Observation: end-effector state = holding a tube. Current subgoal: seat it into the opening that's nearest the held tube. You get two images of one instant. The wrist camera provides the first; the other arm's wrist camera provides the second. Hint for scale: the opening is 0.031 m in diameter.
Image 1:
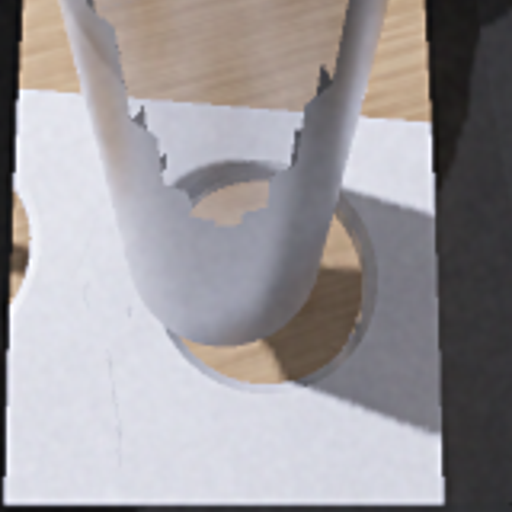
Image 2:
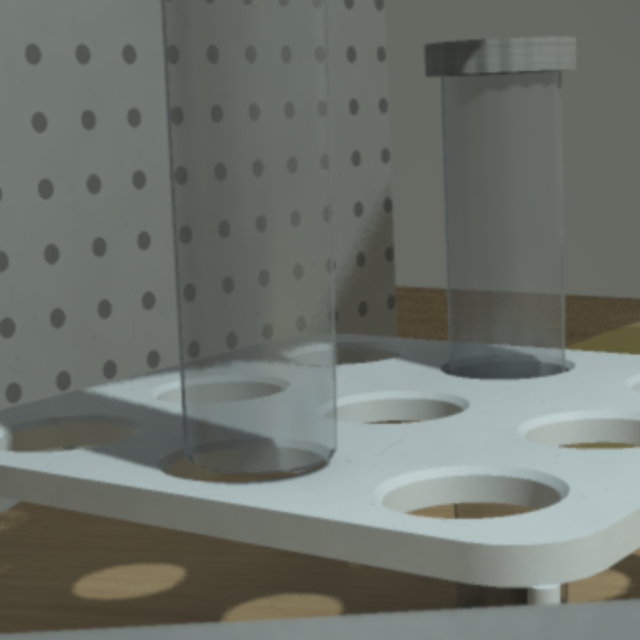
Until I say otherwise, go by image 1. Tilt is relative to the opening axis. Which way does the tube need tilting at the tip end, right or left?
Left

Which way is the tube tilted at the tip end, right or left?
Right

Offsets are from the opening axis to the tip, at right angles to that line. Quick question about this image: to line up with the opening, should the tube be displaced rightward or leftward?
It should be displaced rightward.

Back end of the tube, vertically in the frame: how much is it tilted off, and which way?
2°, up

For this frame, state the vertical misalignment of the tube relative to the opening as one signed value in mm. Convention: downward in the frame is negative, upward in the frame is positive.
+3.3 mm
